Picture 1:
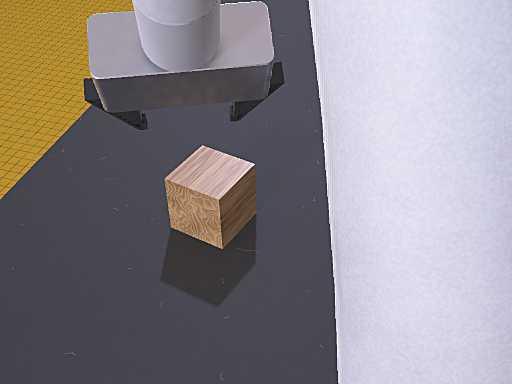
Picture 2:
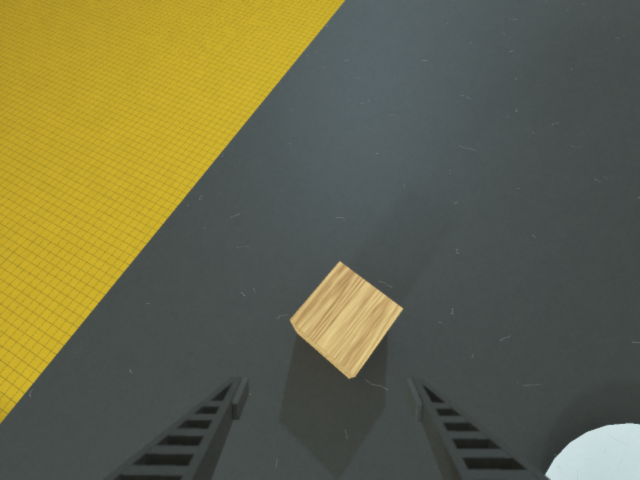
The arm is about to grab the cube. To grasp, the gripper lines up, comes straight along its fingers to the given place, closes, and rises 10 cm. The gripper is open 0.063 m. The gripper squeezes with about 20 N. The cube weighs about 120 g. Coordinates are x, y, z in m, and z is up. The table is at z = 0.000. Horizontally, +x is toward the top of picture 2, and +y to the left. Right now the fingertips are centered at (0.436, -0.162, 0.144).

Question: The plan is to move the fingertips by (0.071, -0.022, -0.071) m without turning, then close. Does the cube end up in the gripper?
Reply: No.

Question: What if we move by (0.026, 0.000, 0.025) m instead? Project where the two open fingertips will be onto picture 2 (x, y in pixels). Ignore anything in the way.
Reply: (240, 307) and (412, 307)

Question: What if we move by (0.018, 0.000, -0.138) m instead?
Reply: (289, 361) and (364, 362)
